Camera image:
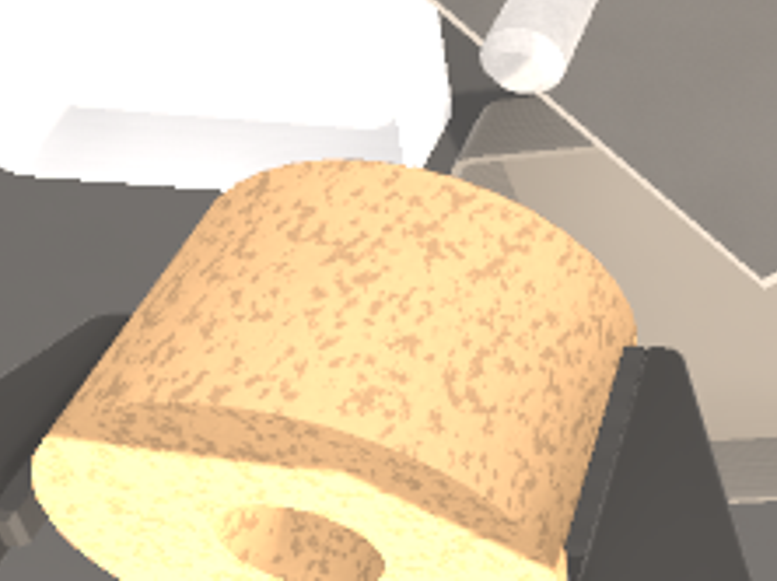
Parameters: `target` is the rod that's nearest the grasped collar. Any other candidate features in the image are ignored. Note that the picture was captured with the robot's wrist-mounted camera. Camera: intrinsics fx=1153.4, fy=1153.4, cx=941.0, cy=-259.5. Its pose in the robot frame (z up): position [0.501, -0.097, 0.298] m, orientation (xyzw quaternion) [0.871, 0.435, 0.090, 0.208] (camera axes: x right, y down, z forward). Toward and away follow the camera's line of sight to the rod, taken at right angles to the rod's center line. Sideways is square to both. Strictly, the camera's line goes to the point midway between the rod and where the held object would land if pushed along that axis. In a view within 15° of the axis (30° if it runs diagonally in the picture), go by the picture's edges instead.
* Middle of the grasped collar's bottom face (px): (422, 303)
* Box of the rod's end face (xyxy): [490, 52, 542, 92]
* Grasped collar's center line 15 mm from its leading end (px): (338, 470)
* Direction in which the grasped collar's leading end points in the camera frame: [0.08, -0.52, 0.85]
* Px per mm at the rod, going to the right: 8.6
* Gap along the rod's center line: 31.6 mm
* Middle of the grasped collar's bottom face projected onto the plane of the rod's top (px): (535, 70)
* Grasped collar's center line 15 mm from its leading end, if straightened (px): (345, 461)
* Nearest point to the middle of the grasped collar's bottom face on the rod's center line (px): (398, 304)
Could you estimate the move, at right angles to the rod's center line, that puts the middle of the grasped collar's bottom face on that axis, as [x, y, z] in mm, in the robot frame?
[-1.2, -2.0, 0.0]
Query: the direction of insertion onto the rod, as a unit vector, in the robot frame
[0.00, 0.00, -1.00]
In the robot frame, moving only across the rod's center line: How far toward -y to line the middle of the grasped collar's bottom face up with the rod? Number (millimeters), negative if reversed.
2.0
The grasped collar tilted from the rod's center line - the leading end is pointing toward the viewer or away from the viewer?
Toward
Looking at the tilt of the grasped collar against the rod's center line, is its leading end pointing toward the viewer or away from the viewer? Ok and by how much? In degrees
6° toward
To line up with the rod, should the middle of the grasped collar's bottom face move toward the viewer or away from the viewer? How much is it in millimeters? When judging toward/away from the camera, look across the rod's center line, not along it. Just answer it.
1.3 mm away
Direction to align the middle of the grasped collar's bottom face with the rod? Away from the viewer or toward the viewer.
Away
